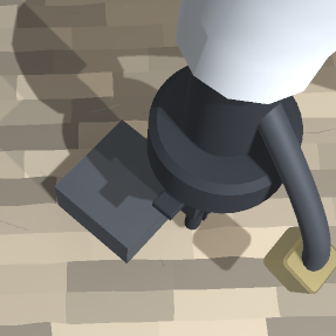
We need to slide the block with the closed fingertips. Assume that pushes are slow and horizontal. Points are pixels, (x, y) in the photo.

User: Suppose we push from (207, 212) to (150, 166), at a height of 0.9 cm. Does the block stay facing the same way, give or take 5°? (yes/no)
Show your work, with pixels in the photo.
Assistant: In the photo, it goes mostly left.
The center of mass is at (124, 191). Projected to the push's height, it's at (124, 196).
The push's line passes above the center of mass.
Pushing left, above the center of mass, turns it counterclockwise.
Answer: no
